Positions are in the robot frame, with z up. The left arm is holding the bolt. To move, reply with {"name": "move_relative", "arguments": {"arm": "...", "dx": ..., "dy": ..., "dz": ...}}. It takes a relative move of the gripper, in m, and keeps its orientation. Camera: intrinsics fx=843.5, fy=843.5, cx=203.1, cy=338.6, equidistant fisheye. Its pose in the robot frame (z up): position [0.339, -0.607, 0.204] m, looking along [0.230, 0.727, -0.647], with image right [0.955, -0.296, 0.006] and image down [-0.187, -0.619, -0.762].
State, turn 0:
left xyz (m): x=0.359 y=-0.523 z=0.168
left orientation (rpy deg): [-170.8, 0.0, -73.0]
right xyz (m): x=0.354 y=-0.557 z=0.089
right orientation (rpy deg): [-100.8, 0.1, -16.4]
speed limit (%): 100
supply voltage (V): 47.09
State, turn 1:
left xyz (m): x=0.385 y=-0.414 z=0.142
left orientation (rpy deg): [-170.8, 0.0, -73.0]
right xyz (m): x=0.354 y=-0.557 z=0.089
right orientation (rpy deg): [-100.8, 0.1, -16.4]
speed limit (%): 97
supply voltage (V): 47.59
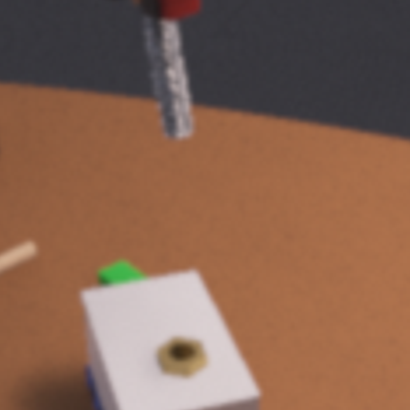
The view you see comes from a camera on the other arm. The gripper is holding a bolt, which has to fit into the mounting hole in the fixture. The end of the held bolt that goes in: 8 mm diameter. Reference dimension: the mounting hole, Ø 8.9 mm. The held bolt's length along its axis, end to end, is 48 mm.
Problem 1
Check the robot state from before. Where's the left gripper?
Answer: x=0.385 y=-0.414 z=0.142

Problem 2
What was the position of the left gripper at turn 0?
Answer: x=0.359 y=-0.523 z=0.168
